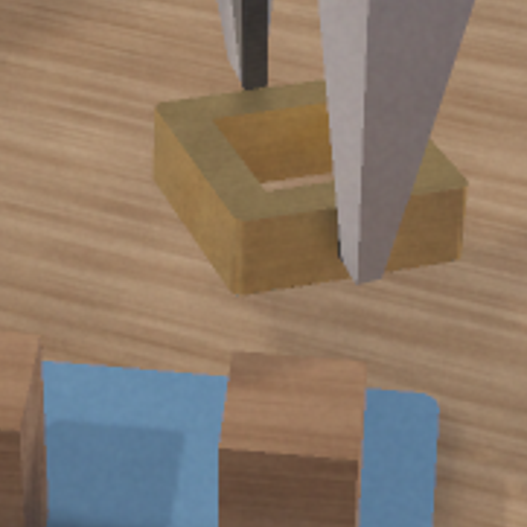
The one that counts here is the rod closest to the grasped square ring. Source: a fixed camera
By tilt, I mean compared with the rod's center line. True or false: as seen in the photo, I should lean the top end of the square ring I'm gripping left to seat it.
True

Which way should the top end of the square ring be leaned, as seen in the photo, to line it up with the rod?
Left

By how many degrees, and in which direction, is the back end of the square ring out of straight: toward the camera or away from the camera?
11°, away from the camera

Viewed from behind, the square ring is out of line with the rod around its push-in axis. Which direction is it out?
Counterclockwise

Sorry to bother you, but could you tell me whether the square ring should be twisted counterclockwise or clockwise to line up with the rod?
Clockwise

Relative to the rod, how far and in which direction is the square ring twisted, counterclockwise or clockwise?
It's twisted 26° counterclockwise.
